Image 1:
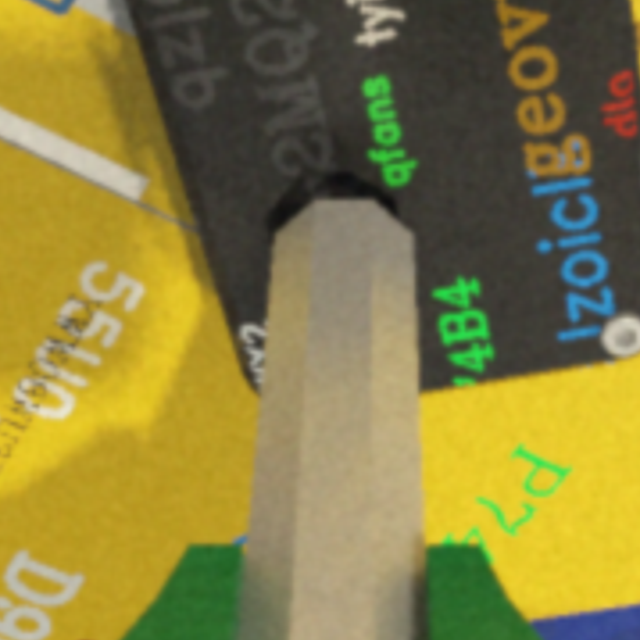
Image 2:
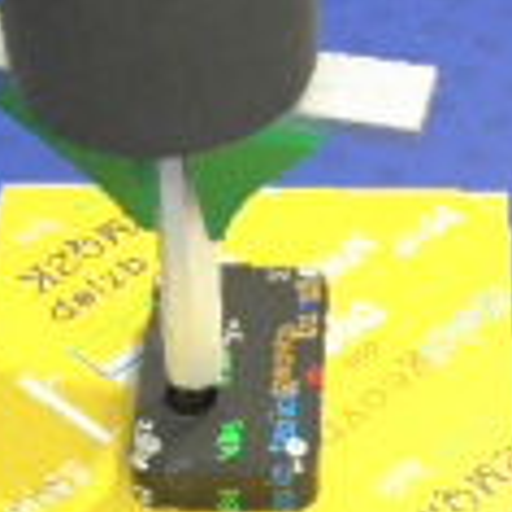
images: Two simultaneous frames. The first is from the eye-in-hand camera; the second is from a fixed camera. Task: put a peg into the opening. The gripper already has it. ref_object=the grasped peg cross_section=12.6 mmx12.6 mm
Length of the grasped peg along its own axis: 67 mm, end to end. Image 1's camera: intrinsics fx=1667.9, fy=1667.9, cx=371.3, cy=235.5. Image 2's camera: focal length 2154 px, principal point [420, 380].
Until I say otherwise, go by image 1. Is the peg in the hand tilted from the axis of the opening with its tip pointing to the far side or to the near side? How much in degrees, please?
0.0 degrees

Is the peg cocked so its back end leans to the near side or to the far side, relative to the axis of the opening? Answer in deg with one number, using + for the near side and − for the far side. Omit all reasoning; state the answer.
0.0

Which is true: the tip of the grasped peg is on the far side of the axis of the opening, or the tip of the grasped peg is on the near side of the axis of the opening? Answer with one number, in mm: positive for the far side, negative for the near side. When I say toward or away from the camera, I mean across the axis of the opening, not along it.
-2

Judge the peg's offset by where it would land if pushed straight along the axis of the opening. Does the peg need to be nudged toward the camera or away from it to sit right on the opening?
Away from it
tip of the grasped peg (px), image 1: [344, 259]
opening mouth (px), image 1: [334, 232]
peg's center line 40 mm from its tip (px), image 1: [336, 559]
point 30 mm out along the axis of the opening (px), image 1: [327, 425]
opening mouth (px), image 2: [190, 396]
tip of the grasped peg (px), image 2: [195, 369]
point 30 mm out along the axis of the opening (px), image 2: [183, 302]
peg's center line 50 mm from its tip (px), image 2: [183, 203]
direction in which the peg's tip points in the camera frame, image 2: [-0.02, 0.72, 0.69]
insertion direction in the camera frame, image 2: [-0.02, 0.72, 0.69]
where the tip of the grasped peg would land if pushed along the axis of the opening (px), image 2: [197, 392]
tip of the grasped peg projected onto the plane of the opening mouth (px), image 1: [345, 216]
